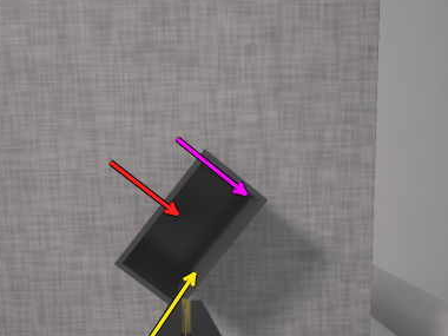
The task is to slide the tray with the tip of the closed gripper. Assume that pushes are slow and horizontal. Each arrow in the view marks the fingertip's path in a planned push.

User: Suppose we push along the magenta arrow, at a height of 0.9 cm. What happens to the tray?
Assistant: It slides, and turns clockwise by about 45° (seen from above).

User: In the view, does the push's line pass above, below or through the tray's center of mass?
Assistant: Above it

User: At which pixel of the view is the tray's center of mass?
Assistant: (190, 224)

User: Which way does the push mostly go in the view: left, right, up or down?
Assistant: right
